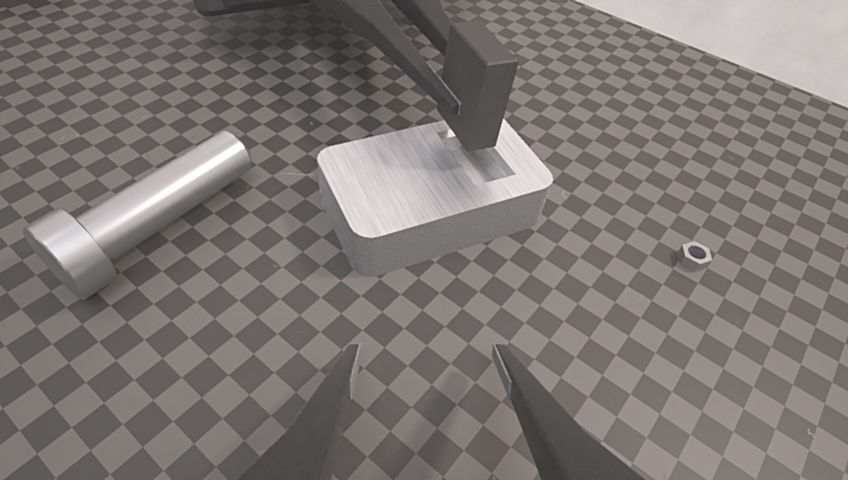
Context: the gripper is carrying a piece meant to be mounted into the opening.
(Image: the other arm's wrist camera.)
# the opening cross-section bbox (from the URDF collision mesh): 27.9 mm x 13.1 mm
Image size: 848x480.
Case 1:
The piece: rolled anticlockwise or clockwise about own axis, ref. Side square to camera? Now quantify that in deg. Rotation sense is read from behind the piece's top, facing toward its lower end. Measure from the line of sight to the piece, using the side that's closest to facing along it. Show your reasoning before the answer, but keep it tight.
Across its lower end, its midline runs from (452, 130) to (477, 126)
Square to the camera, that would run from (451, 125) to (478, 131)
So it's rolled about 34° anticlockwise
=> 34° anticlockwise
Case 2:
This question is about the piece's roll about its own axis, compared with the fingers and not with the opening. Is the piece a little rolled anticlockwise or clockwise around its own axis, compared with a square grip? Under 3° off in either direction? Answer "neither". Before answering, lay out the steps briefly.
Across its lower end, its midline runs from (452, 130) to (477, 126)
Square in the fingers, that would run from (452, 130) to (476, 126)
So it's rolled about 2° clockwise
=> neither
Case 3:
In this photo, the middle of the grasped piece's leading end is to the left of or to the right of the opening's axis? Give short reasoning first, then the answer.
Lower end at (464, 128), opening at (475, 153)
Gap along the axis ≈ 8.7 mm
Pushed straight in, it lands at (461, 147)
Its miss has a component of 14.4 px to the left
Scale that way ≈ 2.65 px/mm
Offset = 14.4 / 2.65 = 5.4 mm
=> left
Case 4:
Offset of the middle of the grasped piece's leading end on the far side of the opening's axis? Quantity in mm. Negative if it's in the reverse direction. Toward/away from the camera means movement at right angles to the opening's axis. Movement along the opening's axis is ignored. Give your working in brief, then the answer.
Lower end at (464, 128), opening at (475, 153)
Gap along the axis ≈ 8.7 mm
Pushed straight in, it lands at (461, 147)
Its miss has a component of 3.6 px further from the camera
Scale that way ≈ 1.69 px/mm
Offset = 3.6 / 1.69 = 2.1 mm
=> 2.1
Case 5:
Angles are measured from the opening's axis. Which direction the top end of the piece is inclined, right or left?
It is inclined to the right.
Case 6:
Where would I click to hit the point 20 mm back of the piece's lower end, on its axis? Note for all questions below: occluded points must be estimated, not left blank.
(475, 80)
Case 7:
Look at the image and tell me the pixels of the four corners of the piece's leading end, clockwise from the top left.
(438, 111), (462, 107), (492, 147), (467, 151)
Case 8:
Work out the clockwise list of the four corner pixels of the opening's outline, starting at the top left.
(443, 134), (473, 127), (509, 172), (477, 180)
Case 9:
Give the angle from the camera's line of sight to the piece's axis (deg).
55
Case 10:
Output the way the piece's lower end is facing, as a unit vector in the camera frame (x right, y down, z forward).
[-0.11, 0.67, 0.73]
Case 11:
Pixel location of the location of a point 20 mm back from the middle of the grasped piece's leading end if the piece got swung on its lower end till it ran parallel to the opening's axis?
(472, 81)
